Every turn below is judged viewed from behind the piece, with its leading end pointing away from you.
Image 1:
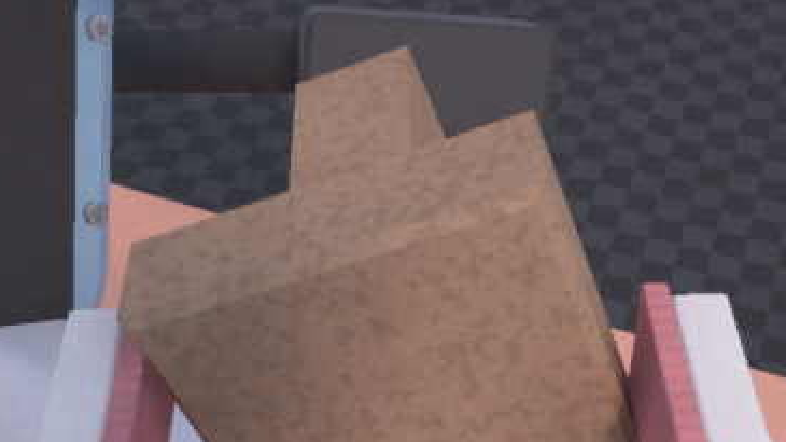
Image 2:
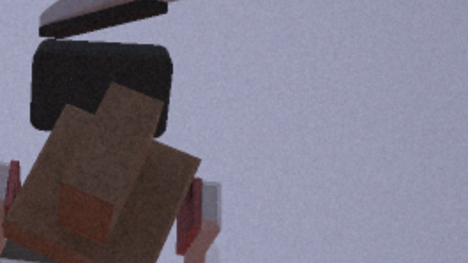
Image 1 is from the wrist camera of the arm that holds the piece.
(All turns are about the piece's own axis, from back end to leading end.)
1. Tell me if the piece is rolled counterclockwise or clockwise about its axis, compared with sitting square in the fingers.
counterclockwise
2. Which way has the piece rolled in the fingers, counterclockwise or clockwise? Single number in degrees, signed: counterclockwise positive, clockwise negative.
20
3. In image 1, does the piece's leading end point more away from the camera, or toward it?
away
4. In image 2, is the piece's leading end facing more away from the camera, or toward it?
toward
